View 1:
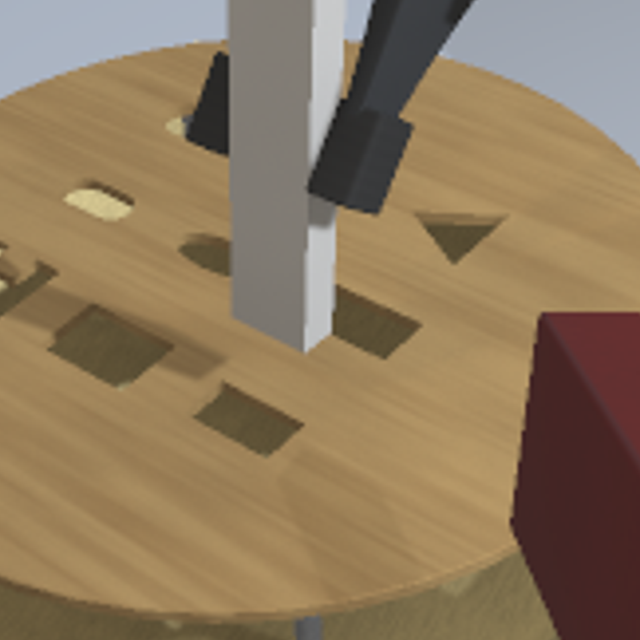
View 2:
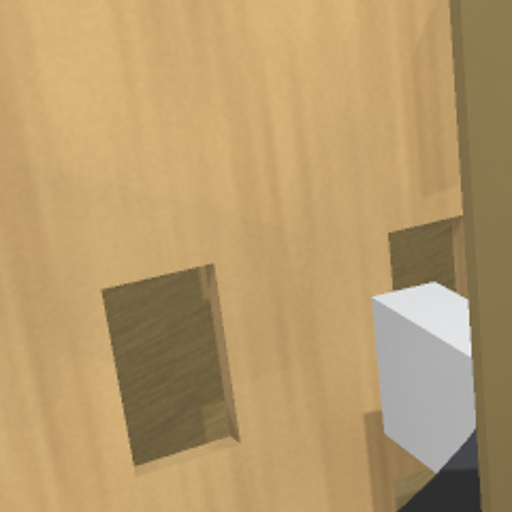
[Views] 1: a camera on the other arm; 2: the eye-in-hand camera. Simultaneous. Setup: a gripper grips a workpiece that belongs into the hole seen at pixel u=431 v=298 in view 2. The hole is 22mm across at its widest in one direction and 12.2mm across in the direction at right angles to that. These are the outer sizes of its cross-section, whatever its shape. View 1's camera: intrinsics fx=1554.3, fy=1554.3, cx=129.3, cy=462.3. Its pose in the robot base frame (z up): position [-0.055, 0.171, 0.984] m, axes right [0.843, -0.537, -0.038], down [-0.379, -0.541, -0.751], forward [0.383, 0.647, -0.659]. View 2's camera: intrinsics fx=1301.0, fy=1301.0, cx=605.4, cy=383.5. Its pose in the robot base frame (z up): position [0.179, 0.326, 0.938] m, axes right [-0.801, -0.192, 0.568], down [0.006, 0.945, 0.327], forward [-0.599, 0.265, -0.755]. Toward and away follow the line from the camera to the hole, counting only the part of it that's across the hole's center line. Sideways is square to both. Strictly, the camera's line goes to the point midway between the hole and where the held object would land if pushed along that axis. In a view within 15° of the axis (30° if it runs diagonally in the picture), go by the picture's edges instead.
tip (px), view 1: (281, 325)
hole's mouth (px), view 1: (243, 418)
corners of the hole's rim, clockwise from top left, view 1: (183, 413), (221, 380), (305, 424), (267, 459)
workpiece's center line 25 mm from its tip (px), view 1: (282, 219)
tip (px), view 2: (408, 357)
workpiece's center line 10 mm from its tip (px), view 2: (447, 383)
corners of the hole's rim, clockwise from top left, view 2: (388, 232), (463, 214), (472, 359), (401, 381)
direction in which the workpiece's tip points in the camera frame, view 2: [-0.59, -0.32, 0.74]
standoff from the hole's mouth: 15.3 mm
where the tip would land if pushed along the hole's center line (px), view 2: (347, 325)
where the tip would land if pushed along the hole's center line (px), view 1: (284, 381)
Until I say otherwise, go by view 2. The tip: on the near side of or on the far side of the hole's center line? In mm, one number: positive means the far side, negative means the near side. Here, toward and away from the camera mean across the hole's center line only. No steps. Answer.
-10.6
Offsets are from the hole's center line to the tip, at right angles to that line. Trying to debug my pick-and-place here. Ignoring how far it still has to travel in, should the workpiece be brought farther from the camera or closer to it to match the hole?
Farther
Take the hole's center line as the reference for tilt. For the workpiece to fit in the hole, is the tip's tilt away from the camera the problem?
Yes
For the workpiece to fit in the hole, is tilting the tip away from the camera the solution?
No
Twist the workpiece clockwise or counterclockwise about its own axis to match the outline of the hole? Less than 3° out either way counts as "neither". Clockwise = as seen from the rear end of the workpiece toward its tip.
neither
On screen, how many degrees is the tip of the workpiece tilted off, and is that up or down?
3°, up
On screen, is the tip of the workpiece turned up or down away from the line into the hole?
up
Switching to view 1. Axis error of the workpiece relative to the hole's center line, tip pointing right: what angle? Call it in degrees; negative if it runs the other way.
-3
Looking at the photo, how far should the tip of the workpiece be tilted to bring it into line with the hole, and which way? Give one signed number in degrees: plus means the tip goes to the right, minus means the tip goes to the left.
3°
